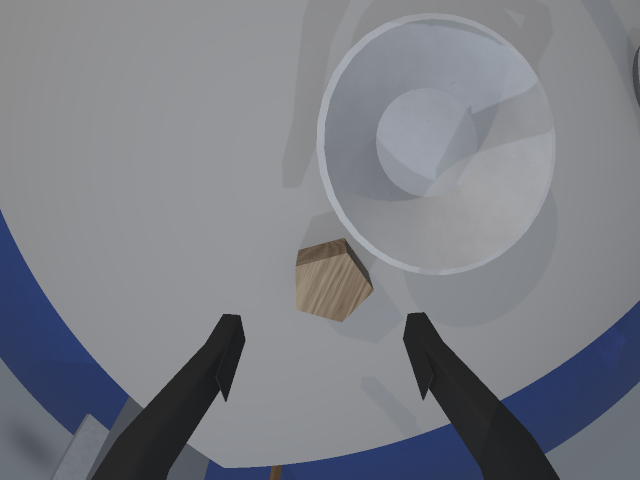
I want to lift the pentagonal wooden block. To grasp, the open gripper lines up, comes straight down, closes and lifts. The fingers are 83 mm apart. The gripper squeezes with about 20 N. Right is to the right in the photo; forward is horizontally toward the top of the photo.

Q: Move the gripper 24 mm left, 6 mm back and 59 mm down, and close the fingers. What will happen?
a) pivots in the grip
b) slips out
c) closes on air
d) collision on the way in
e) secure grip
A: d

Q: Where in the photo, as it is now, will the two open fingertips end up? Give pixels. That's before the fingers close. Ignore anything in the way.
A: (231, 279) and (348, 280)

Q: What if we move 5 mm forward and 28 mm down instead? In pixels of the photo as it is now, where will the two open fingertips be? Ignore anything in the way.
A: (253, 290) and (394, 289)

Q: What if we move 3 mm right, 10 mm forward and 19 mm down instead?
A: (253, 293) and (404, 291)

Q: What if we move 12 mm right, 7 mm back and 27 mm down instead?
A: (273, 309) and (410, 306)
